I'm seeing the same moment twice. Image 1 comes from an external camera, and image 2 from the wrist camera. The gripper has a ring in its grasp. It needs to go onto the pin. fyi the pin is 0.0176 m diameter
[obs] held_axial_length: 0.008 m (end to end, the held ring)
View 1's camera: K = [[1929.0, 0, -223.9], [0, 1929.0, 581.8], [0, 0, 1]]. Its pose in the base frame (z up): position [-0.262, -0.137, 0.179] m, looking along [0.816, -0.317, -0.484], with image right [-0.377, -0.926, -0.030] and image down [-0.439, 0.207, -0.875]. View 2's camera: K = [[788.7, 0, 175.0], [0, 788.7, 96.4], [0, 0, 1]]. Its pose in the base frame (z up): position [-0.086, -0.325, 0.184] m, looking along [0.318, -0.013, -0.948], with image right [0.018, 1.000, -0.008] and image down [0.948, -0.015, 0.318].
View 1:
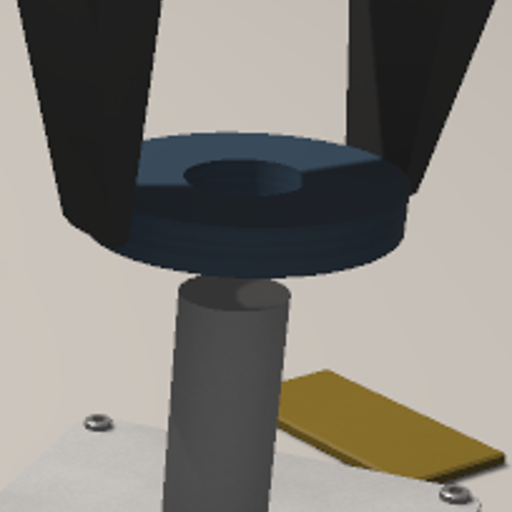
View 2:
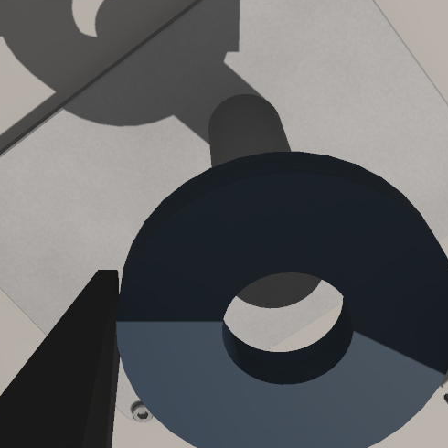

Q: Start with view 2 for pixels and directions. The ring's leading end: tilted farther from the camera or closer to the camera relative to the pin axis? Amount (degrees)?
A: 0 degrees
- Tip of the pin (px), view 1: [234, 291]
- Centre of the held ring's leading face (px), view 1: [240, 224]
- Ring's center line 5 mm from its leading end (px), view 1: [243, 193]
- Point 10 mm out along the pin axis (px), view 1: [239, 231]
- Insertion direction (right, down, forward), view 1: [0.03, 0.87, 0.48]
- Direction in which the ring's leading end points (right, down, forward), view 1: [0.03, 0.87, 0.48]
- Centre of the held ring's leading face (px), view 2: [281, 299]
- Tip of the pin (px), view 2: [273, 262]
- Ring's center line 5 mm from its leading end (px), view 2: [285, 319]
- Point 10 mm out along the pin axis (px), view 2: [280, 296]
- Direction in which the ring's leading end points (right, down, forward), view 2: [0.01, -0.32, 0.95]
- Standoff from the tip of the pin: 11.1 mm
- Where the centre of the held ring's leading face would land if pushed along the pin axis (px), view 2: [273, 262]
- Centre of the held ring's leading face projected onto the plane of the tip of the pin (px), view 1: [234, 291]
